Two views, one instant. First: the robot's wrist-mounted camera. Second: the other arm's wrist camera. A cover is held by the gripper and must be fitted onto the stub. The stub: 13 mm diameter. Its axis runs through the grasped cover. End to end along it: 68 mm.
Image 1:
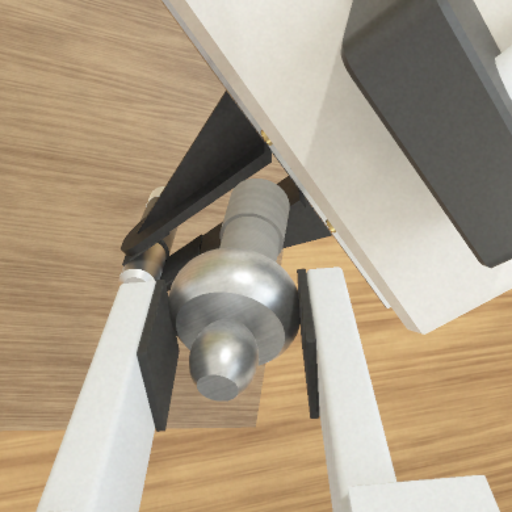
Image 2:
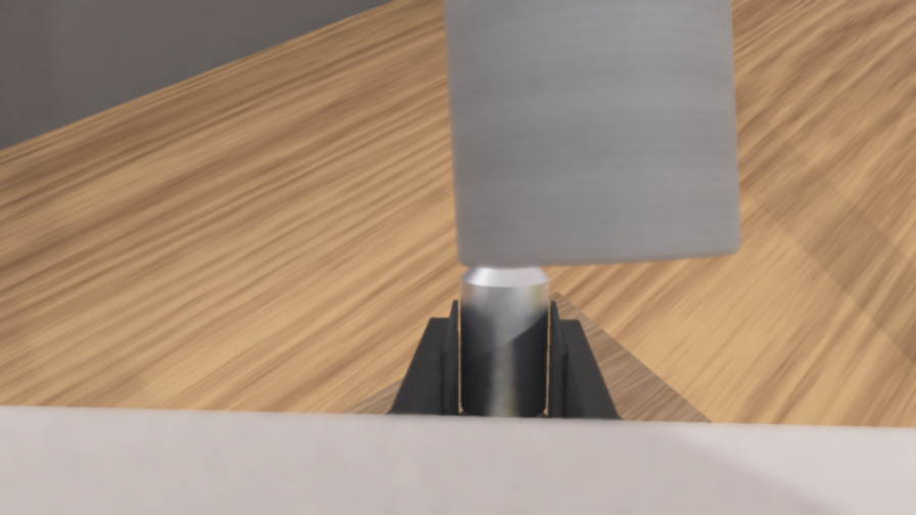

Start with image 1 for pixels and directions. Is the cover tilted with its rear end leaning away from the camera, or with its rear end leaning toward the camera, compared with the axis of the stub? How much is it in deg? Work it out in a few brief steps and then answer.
Leading end at (259, 204)
50 mm back along its center line: (231, 329)
If it were straight, that would be at (248, 307)
The difference has a component of 27.4 px away from the camera
At about 3.47 px/mm, that's 27.4 / 3.47 = 7.9 mm
Its rear end leans asin(7.9 / 50) = 9° that way, so its leading end points toward the camera
Answer: Away, 9°
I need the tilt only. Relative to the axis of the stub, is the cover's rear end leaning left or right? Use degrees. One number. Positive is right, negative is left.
-2
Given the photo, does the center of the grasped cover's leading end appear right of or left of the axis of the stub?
Right
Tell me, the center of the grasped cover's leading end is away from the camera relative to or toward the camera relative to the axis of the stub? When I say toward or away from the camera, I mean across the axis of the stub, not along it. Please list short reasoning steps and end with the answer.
Image 1: leading end at (259, 204), stub at (136, 288)
Image 2: leading end at (594, 258), stub at (504, 263)
Let g be the gap along the axis, d the offset away from image 1's camera, and s the offset to the right in image 1
s ≈ 30.0 mm
In image 1 it looks -34.8 mm out along the axis: 0.61 g + 0.79 d - 0.09 s = -34.8
In image 2 it looks 0.4 mm out along the axis: 0.98 g + 0.15 d - 0.11 s = 0.4
Solving: g = 11.3 mm, d = -49.4 mm
Answer: Toward
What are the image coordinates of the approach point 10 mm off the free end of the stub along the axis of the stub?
(130, 305)
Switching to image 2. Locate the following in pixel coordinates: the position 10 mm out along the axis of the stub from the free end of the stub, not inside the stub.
(505, 195)
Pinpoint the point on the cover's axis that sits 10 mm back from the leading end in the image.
(586, 99)
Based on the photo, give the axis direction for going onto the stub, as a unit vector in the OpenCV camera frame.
[0.00, 0.98, 0.18]
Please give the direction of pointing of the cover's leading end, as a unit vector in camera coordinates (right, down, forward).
[0.05, 1.00, 0.03]
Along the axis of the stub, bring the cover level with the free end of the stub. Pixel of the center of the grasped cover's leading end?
(588, 429)
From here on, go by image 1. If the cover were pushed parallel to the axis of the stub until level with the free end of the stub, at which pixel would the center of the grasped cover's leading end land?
(261, 186)
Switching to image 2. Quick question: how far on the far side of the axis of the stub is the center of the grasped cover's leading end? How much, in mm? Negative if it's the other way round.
-57.3
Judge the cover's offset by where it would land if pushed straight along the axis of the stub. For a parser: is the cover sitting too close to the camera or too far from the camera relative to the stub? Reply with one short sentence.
It is too close to the camera.
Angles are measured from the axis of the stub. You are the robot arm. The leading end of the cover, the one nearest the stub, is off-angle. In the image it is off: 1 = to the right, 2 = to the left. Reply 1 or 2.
1
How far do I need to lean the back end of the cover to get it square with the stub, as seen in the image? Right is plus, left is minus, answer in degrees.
4°
